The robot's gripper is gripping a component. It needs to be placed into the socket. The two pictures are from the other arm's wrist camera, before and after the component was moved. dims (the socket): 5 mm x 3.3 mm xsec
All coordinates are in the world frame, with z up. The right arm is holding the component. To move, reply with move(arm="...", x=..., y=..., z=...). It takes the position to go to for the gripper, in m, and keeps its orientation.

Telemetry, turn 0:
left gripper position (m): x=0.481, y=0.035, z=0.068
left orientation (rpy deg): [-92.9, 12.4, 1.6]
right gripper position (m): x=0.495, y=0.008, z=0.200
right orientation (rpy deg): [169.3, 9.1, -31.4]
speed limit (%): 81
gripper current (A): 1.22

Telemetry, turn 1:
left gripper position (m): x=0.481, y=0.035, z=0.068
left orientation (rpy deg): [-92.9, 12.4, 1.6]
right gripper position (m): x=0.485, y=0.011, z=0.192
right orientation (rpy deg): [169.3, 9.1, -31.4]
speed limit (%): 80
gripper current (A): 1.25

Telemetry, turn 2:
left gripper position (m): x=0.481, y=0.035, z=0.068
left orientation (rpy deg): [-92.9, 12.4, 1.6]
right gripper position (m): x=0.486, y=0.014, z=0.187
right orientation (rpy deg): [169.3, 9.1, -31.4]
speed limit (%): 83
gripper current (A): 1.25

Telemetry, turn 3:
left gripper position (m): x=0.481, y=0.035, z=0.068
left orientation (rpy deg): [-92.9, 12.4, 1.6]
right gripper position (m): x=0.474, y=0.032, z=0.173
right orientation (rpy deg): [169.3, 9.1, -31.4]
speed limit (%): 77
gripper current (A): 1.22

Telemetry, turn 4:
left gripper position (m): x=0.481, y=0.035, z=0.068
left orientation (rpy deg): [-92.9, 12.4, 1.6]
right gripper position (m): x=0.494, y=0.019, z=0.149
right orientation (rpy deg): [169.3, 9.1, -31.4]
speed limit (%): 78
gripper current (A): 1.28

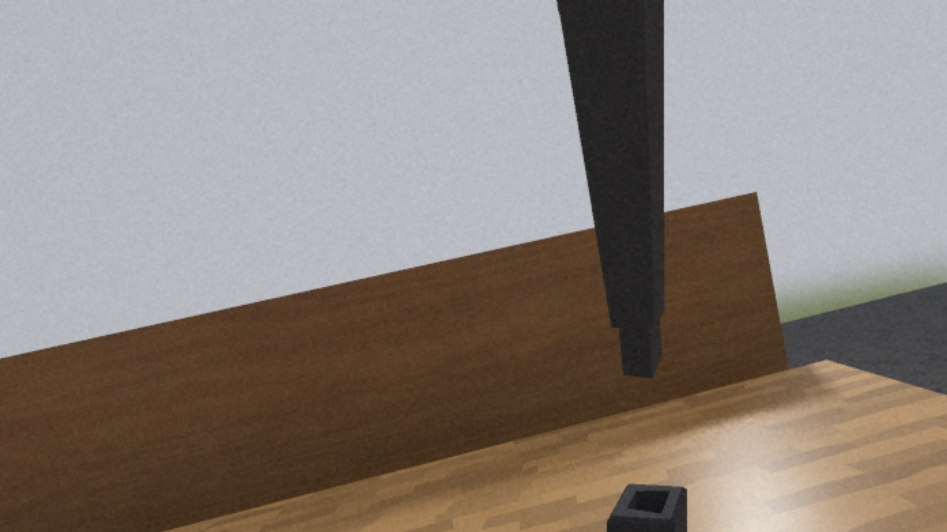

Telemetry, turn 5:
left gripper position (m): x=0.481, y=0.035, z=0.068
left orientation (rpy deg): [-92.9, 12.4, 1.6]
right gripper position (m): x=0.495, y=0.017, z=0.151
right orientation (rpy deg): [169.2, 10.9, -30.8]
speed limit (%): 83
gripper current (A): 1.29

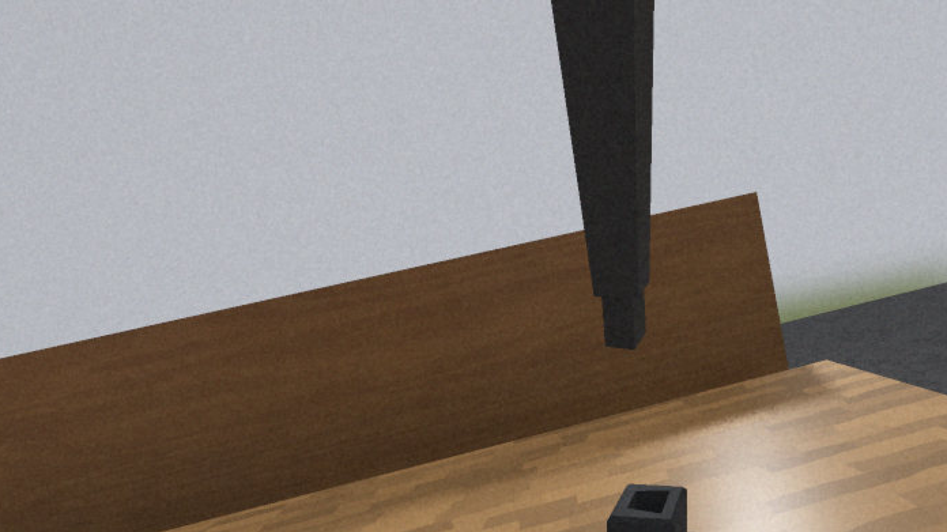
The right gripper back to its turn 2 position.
move(arm="right", x=0.486, y=0.014, z=0.187)
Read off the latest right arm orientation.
[169.2, 10.9, -30.8]
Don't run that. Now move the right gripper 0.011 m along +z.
move(arm="right", x=0.495, y=0.017, z=0.162)
